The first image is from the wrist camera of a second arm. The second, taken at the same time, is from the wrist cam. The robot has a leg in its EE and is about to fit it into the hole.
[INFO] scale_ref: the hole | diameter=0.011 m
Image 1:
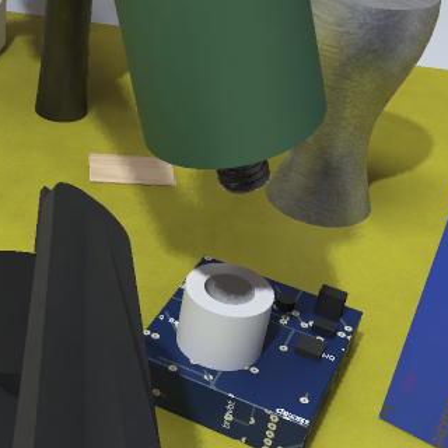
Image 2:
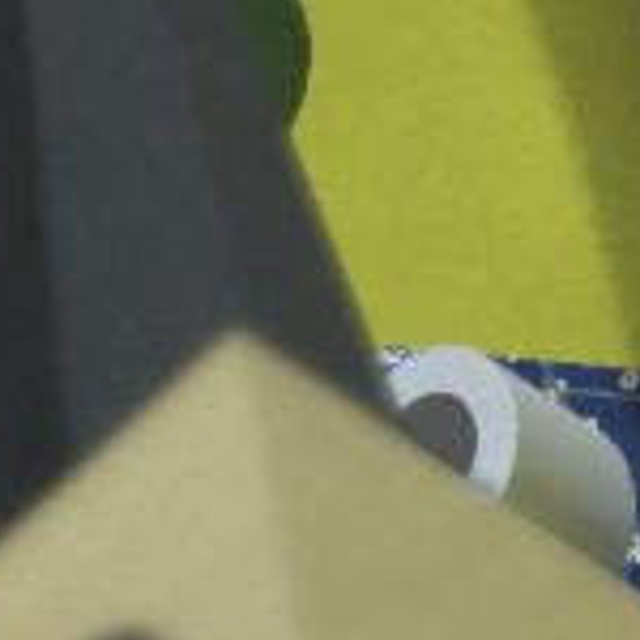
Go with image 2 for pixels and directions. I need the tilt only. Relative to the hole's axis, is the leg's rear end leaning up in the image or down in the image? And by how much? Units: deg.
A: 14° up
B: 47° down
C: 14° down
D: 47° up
A

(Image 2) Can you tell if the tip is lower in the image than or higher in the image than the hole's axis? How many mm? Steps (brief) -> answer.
Tip at (189, 208), hole at (425, 454)
Gap along the axis ≈ 30.8 mm
Pushed straight in, it lands at (445, 375)
Its miss has a component of 77.8 px up in the image
Scale that way ≈ 12.04 px/mm
Offset = 77.8 / 12.04 = 6.5 mm
=> Higher, 6.5 mm

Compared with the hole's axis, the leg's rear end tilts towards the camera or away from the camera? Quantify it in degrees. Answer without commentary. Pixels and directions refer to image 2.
Towards, 12°

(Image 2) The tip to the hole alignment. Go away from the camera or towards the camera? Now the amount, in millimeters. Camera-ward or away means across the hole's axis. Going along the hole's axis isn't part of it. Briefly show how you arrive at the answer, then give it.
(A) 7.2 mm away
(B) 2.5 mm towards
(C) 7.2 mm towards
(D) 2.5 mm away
Image 2: tip at (189, 208), hole at (425, 454)
Image 1: tip at (244, 180), hole at (229, 289)
Let g be the gap along the axis, d the offset away from image 2's camera, and s the offset downward in image 2
s ≈ -6.5 mm
In image 2 it looks 24.4 mm out along the axis: 0.74 g + 0.67 d + 0.01 s = 24.4
In image 1 it looks 21.0 mm out along the axis: 0.81 g - 0.31 d + 0.49 s = 21.0
Solving: g = 30.8 mm, d = 2.5 mm
=> B
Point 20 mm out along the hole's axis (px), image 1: (245, 210)
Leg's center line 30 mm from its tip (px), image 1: (218, 38)
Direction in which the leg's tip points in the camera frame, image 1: [0.25, 0.79, 0.57]
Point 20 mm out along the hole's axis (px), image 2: (258, 349)
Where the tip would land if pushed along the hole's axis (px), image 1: (219, 306)

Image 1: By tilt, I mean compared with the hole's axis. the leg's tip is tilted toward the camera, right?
no

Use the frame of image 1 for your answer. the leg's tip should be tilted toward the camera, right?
yes
